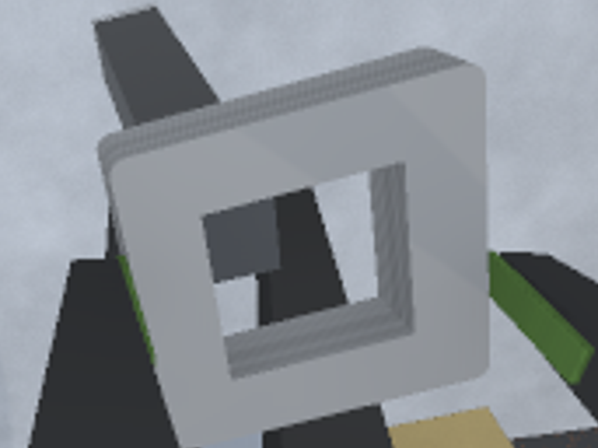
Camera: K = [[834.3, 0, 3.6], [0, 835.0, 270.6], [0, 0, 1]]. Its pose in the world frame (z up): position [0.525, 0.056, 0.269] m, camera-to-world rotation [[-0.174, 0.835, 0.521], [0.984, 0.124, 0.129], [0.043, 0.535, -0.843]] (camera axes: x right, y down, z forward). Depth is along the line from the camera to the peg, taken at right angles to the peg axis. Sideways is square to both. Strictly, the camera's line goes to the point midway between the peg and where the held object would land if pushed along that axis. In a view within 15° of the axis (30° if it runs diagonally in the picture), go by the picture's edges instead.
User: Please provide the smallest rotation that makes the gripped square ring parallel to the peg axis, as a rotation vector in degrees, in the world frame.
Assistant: [0, 7, 0]
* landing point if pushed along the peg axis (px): x=272, y=226

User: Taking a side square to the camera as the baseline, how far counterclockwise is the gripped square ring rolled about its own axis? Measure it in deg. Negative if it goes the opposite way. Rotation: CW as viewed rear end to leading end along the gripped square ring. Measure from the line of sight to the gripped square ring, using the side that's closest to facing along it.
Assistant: -28
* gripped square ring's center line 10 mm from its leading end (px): x=311, y=275
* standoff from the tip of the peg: 4.7 mm

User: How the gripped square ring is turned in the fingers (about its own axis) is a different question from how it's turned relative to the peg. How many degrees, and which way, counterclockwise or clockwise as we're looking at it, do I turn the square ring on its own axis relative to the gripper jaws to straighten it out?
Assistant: 15 degrees clockwise

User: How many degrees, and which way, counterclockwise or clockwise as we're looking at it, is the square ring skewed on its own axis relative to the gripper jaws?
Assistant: 15 degrees counterclockwise
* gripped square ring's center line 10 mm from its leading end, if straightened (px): x=308, y=284

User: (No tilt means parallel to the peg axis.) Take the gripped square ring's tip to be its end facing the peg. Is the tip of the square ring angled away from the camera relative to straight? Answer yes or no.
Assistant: yes

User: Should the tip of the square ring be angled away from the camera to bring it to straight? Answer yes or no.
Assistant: no
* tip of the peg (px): x=229, y=241
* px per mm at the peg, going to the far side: 5.9
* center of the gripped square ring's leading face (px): x=283, y=243

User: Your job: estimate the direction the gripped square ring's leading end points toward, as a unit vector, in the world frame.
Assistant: [0.12, 0.01, -0.99]
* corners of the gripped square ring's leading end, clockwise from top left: x=93, y=137, x=436, y=41, x=448, y=335, x=156, y=409

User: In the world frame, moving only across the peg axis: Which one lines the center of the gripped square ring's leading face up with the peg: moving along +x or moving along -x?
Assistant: +x

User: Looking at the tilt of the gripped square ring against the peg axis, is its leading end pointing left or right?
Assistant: left

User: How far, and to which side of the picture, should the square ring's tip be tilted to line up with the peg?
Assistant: 5° to the right

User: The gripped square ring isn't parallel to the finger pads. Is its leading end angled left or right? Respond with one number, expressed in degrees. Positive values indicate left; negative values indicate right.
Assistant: 1
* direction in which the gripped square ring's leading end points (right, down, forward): [-0.05, -0.43, 0.90]
